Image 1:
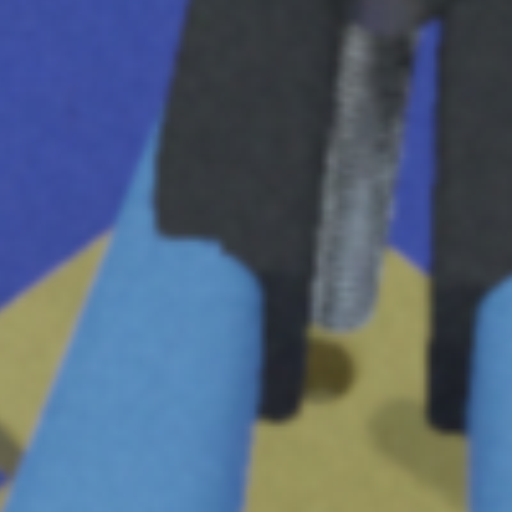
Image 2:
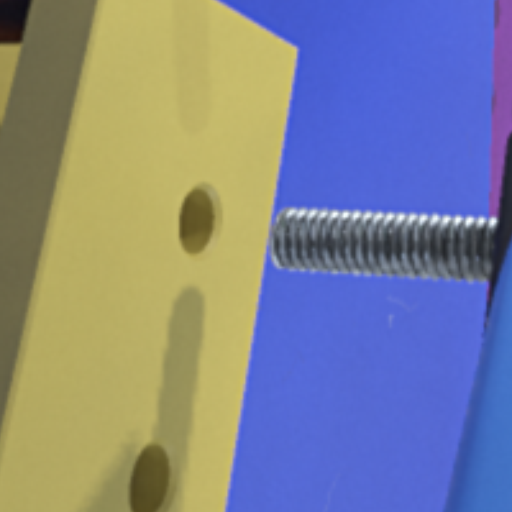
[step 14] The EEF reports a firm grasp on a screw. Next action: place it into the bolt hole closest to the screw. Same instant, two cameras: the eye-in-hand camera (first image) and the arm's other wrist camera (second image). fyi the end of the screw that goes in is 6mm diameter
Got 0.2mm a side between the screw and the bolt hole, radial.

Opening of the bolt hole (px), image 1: [317, 366]
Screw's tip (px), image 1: [337, 304]
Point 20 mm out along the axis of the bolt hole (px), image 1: [323, 209]
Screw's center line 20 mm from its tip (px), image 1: [361, 135]
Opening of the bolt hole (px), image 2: [201, 221]
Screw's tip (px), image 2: [283, 238]
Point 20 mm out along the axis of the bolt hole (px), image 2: [379, 220]
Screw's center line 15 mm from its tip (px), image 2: [423, 246]
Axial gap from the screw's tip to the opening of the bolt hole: 9.6 mm
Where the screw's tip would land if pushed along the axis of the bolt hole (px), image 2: [199, 238]
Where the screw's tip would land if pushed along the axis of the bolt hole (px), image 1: [334, 376]
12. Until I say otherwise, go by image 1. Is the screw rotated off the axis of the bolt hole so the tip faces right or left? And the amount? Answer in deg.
3 degrees left
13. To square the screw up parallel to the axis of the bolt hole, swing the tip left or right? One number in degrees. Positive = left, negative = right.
-3
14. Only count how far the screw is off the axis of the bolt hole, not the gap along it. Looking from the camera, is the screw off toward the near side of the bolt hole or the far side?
Near side
